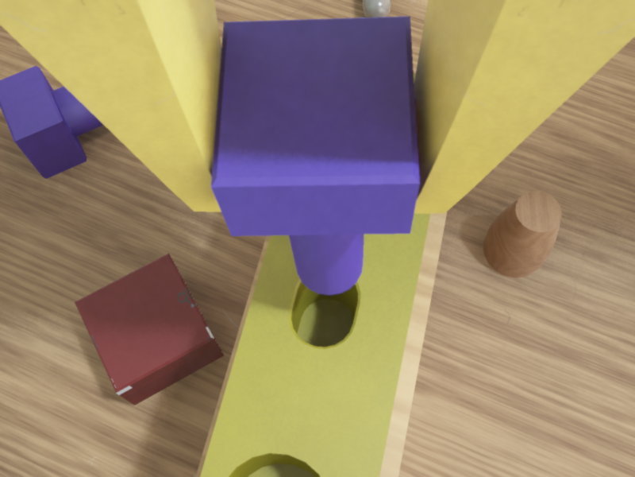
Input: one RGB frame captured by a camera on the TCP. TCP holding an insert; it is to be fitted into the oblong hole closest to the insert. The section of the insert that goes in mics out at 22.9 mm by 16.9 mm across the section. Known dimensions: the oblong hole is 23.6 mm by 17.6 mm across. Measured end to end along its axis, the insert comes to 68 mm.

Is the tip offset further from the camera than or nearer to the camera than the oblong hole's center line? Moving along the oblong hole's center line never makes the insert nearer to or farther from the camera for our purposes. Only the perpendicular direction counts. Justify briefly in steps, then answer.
Tip at x=329, y=251, oblong hole at x=324, y=305
Gap along the axis ≈ 24.2 mm
Pushed straight in, it lands at x=329, y=284
Its miss has a component of 21.7 px further from the camera
Scale that way ≈ 3.34 px/mm
Offset = 21.7 / 3.34 = 6.5 mm
Answer: Further
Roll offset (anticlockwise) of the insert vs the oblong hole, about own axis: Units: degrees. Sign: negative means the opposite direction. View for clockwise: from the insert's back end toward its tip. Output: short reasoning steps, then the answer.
Across its tip, its midline runs from x=296, y=252 to x=362, y=251
Matched to the oblong hole, that would run from x=297, y=245 to x=362, y=258
So it's rolled about 13° anticlockwise
Answer: 13
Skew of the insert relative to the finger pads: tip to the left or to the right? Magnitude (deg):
3° right
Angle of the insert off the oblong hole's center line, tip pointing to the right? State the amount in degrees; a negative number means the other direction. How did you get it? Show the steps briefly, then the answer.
Tip at x=329, y=251
50 mm back along its center line: x=320, y=150
If it were straight, that would be at x=330, y=149
The difference has a component of 10.2 px to the left
At about 5.39 px/mm, that's 10.2 / 5.39 = 1.9 mm
Its back end leans asin(1.9 / 50) = 2° that way, so its tip points to the right
Answer: 2
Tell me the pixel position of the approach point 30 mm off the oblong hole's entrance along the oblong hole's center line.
x=324, y=267
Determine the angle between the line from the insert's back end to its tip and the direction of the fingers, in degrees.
3
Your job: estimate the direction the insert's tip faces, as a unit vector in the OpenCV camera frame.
[0.06, 0.39, 0.92]
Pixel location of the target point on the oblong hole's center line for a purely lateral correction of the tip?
x=324, y=275
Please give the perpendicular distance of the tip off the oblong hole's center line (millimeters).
6.6
